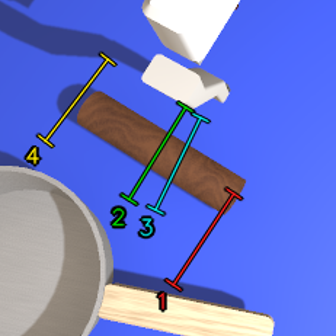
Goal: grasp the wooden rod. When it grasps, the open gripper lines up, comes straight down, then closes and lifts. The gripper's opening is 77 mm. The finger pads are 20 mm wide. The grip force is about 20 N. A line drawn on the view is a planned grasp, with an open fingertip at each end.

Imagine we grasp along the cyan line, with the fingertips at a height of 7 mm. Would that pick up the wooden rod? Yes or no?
Yes
